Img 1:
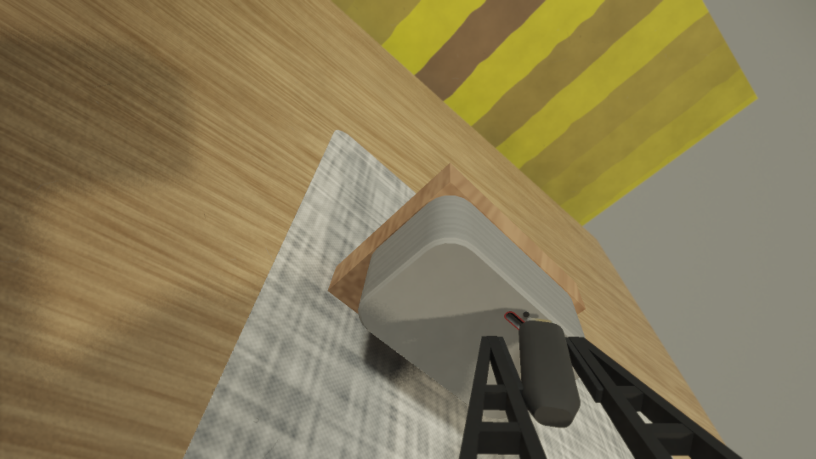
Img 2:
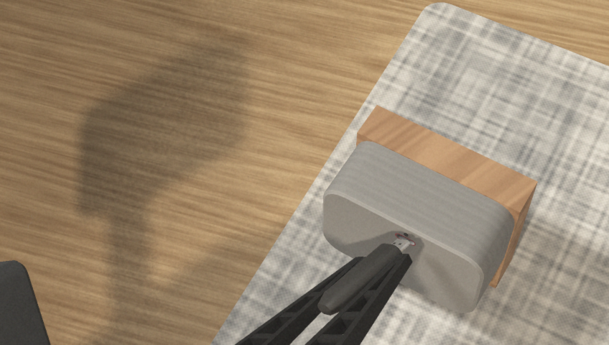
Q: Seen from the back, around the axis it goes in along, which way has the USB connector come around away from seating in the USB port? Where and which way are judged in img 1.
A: Counterclockwise

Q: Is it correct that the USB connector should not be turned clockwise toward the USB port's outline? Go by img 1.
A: No

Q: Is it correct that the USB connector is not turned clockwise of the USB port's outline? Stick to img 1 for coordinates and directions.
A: Yes

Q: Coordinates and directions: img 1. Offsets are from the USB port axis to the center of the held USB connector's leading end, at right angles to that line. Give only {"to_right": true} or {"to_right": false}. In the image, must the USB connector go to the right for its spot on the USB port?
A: {"to_right": false}

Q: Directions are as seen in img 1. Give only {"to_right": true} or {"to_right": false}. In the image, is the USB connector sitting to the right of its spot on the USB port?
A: {"to_right": true}

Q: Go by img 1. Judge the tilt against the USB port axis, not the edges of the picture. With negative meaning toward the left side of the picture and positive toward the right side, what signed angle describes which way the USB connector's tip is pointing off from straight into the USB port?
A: +3.0°

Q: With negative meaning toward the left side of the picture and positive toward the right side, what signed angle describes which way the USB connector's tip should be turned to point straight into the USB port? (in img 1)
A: -3.0°

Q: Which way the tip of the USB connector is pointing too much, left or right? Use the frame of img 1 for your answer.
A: It points too much to the right.

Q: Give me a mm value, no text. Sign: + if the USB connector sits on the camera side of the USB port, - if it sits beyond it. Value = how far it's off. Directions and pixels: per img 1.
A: 2.5

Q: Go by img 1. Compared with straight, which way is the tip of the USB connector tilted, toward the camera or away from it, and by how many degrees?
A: Away from the camera, 14.5°

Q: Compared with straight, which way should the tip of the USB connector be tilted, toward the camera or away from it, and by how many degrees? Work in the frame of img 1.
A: Toward the camera, 14.5°

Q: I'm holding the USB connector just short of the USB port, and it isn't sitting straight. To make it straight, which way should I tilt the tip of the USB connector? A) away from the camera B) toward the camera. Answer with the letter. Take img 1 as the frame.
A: B
